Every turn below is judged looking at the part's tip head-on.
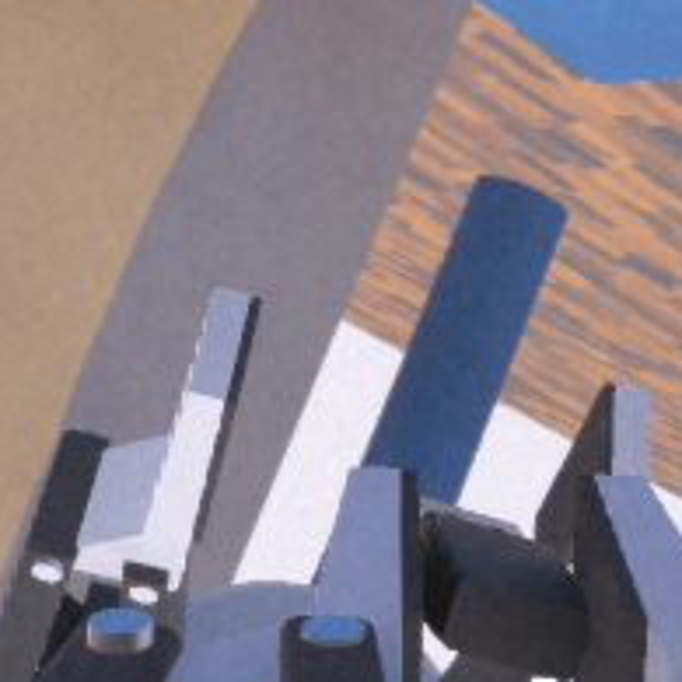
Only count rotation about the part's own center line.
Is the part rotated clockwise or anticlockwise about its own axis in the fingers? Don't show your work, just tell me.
anticlockwise

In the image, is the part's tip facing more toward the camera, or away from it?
away
